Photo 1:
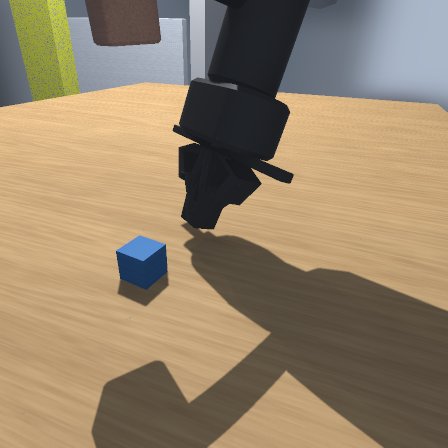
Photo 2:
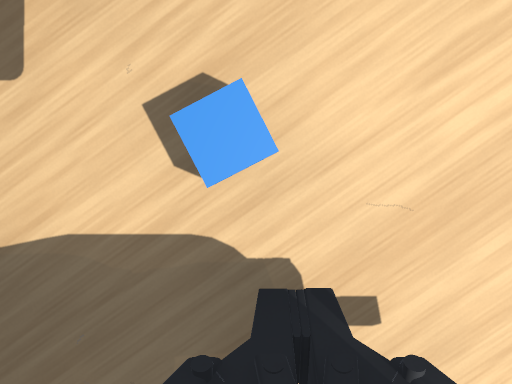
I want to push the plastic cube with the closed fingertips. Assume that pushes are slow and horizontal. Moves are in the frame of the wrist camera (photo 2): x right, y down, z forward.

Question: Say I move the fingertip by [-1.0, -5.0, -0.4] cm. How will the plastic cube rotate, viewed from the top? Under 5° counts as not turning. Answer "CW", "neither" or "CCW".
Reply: CCW

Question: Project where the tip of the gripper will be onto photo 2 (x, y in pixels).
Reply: [260, 136]

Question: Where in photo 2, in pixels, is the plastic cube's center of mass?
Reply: [227, 136]
